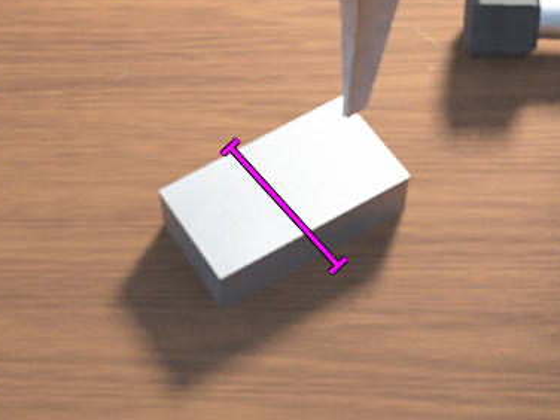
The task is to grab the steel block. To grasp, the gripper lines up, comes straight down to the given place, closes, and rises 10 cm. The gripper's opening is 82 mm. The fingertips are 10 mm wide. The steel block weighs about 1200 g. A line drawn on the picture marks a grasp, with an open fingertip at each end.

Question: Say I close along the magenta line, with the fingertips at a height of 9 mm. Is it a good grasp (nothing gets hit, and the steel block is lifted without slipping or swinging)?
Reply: Yes
